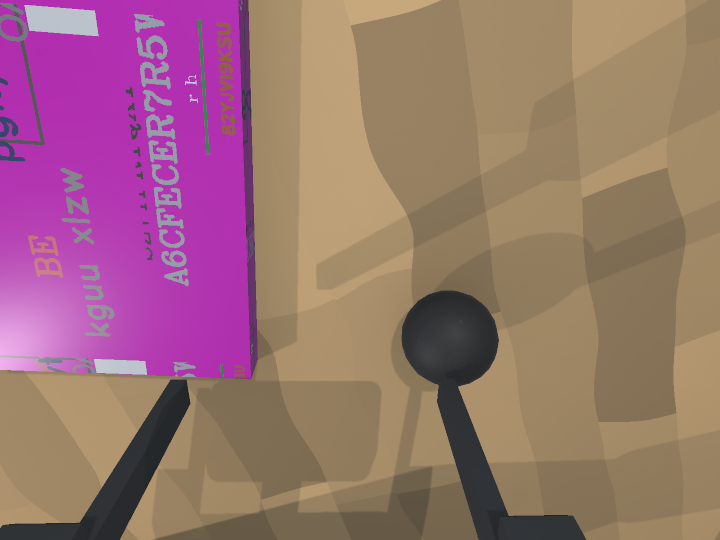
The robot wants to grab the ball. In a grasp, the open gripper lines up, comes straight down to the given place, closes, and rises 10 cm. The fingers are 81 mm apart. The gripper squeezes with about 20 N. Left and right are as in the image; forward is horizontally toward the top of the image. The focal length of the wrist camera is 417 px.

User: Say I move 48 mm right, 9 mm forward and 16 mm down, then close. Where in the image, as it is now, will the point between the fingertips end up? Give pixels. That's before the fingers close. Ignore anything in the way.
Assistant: (450, 339)

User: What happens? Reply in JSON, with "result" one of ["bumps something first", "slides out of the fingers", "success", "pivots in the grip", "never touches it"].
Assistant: {"result": "success"}
